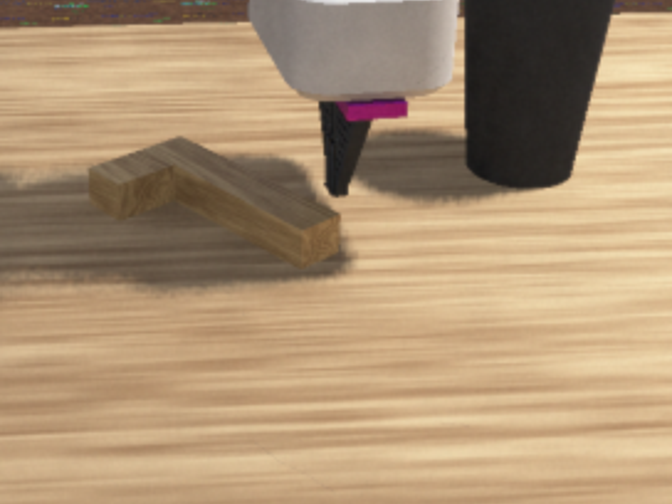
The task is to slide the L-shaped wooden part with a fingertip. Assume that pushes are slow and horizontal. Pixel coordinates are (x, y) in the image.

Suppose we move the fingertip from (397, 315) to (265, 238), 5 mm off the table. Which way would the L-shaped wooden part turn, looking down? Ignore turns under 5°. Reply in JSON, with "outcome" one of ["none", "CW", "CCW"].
{"outcome": "none"}
